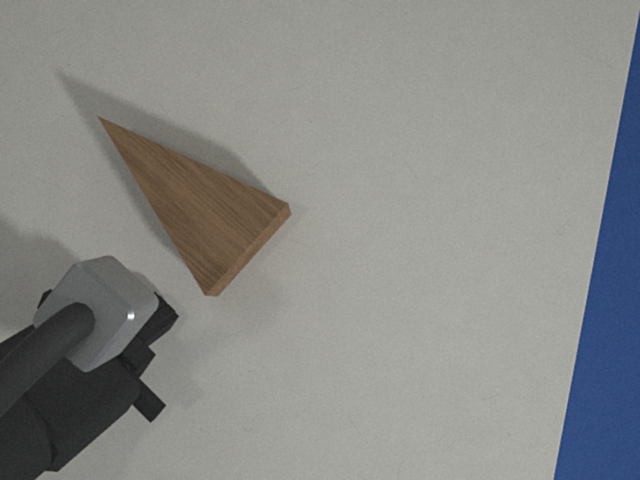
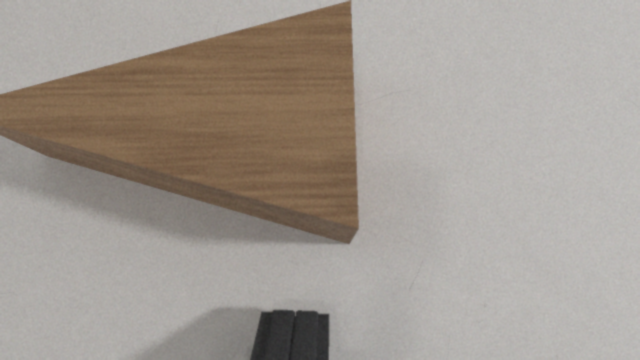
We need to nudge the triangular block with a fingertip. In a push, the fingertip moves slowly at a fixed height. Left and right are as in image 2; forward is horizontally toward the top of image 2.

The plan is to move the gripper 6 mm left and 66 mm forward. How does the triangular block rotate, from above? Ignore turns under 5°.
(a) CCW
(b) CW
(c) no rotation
a

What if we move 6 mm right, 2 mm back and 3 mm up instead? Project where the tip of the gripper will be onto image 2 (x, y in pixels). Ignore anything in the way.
(314, 338)
